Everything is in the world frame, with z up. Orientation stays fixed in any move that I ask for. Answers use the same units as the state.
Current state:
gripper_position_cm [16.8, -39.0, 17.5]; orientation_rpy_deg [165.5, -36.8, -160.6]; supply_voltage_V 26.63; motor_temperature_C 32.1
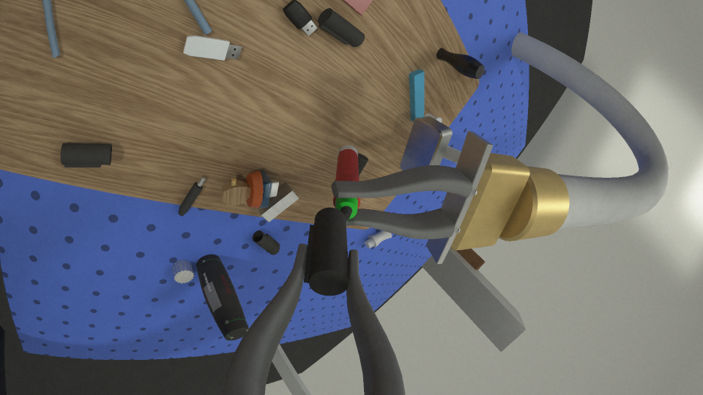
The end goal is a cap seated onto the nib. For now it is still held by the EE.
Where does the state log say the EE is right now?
[16.8, -39.0, 17.5]

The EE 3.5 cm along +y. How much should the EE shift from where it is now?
[0.0, 3.5, 0.0]
